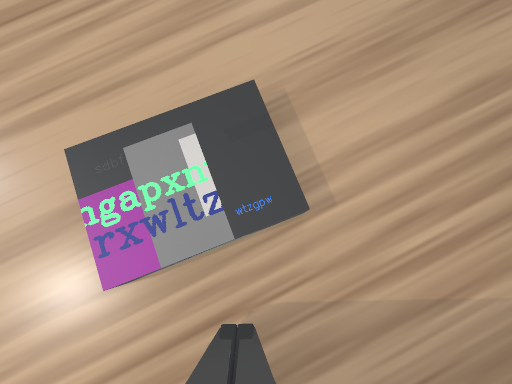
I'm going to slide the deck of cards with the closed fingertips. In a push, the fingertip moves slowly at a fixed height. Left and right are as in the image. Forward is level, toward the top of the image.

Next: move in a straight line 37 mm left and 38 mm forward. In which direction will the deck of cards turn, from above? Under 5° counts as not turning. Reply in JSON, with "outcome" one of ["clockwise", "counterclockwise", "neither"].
{"outcome": "clockwise"}

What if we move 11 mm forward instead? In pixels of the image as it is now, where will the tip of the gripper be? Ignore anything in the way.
(238, 304)

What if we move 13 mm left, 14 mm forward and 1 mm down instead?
(206, 295)

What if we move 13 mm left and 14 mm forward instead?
(206, 297)
